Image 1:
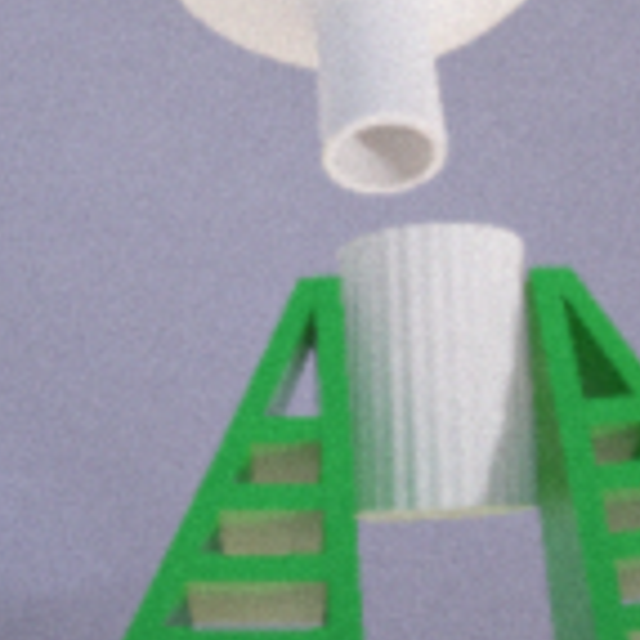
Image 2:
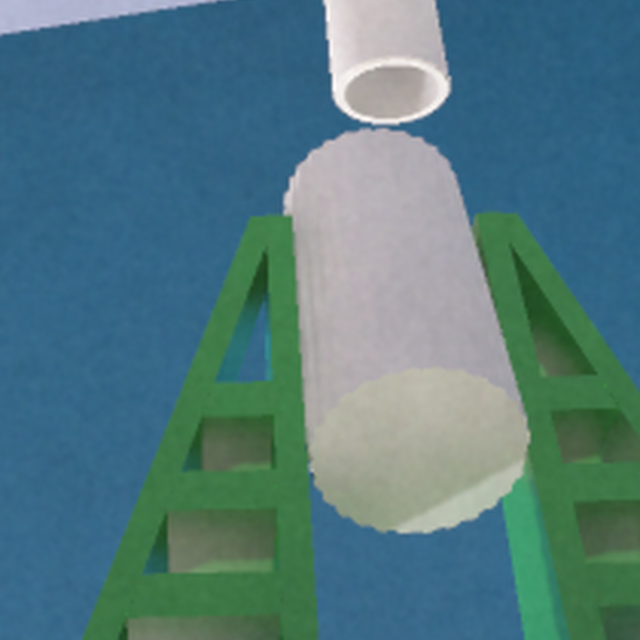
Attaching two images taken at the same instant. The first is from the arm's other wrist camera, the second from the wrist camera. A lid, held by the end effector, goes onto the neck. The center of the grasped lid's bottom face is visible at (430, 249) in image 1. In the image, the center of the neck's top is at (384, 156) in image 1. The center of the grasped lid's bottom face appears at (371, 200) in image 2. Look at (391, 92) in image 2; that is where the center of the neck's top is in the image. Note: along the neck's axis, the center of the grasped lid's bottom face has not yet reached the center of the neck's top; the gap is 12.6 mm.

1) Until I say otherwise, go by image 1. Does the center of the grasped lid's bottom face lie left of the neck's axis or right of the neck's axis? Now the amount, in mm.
right, 3.7 mm
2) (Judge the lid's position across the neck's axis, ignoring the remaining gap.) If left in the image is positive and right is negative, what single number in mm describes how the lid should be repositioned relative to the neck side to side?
+3.7 mm
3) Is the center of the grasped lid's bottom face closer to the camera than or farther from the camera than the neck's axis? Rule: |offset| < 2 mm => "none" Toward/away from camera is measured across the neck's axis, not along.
none
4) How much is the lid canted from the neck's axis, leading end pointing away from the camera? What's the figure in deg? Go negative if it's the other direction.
-19
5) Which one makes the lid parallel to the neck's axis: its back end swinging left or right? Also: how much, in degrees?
right, 4°
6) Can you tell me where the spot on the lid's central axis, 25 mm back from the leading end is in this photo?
(440, 489)
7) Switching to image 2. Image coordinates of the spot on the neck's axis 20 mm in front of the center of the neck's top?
(416, 273)
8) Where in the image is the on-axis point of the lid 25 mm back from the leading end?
(414, 424)
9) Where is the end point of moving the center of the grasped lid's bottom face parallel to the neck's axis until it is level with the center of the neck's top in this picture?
(359, 92)
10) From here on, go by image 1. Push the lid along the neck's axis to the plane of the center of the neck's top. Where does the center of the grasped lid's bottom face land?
(418, 156)
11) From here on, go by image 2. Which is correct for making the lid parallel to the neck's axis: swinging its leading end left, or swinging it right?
right
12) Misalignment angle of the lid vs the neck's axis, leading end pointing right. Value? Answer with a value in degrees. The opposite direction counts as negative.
-4
